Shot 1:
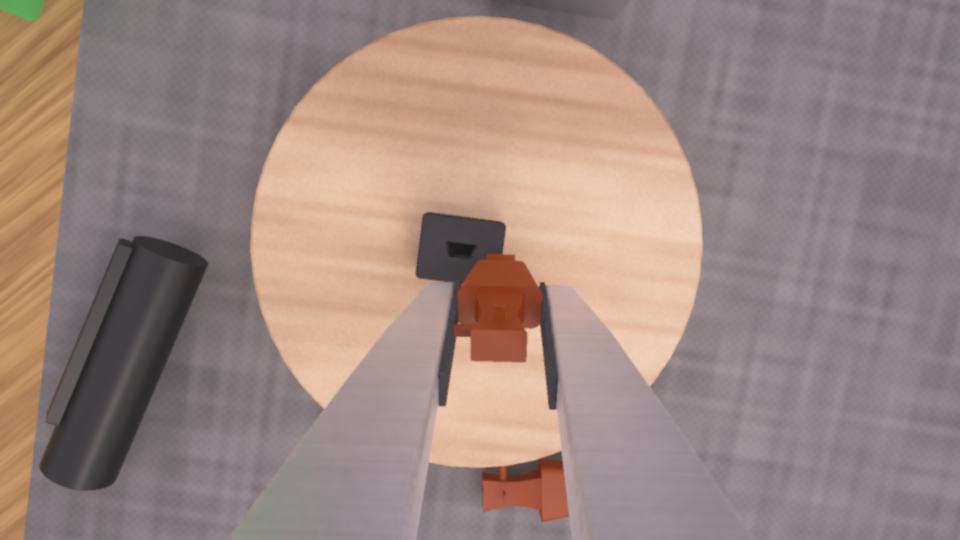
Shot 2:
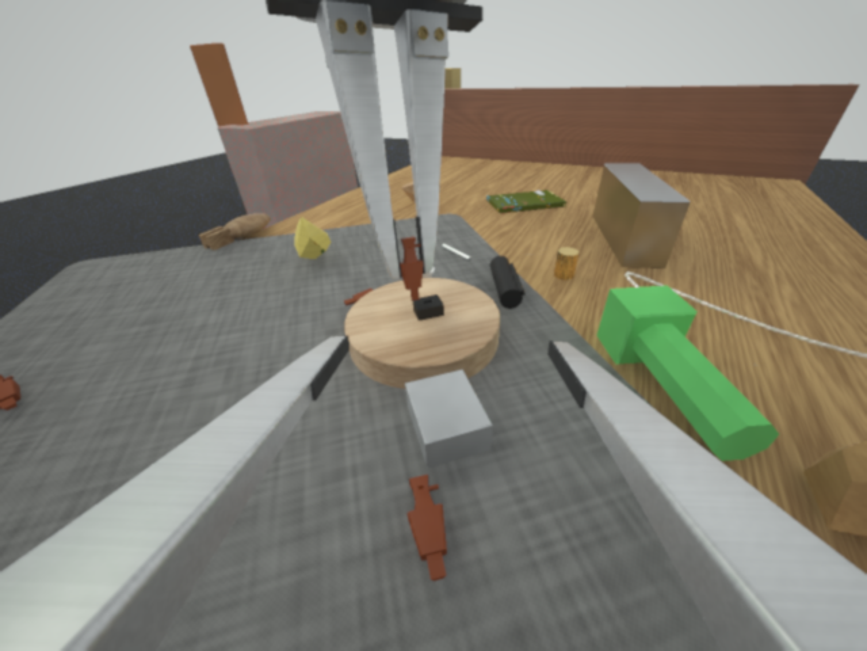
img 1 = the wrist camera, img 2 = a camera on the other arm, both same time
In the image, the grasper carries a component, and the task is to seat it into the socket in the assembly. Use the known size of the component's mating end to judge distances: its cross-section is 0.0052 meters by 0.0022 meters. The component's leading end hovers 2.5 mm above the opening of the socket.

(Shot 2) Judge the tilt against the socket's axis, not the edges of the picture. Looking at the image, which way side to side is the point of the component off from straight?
Right

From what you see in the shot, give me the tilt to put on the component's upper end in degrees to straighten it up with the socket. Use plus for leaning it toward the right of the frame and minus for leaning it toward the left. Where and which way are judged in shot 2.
1.6°

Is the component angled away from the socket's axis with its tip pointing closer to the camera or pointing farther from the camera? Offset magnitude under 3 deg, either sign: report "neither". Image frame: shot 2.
Closer

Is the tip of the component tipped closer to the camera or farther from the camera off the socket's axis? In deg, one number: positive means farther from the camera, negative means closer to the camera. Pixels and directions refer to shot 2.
-15.8

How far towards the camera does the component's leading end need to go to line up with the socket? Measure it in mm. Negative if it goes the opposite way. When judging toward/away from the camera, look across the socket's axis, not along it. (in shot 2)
-1.3

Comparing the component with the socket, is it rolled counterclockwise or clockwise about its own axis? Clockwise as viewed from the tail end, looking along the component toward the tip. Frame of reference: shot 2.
Counterclockwise

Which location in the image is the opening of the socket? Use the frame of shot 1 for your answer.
(460, 250)

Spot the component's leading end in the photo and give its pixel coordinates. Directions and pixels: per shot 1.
(500, 259)

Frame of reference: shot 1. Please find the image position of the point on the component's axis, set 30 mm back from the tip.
(499, 330)

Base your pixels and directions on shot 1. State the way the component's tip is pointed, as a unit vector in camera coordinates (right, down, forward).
[0.03, -0.36, 0.93]

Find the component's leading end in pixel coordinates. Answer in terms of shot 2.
(414, 299)

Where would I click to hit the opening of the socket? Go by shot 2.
(427, 301)

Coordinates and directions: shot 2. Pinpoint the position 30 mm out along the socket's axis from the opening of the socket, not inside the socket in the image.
(425, 253)

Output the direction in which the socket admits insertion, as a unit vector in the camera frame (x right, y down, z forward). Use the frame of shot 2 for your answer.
[0.03, 0.80, 0.60]

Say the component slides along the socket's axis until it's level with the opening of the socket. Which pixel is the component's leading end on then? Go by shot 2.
(415, 303)

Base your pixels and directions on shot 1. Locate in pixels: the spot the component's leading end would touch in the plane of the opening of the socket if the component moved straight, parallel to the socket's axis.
(499, 258)

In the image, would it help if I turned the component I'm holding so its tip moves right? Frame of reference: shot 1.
No

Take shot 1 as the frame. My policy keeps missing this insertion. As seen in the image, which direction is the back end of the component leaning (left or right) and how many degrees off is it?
Left, 4.0 degrees
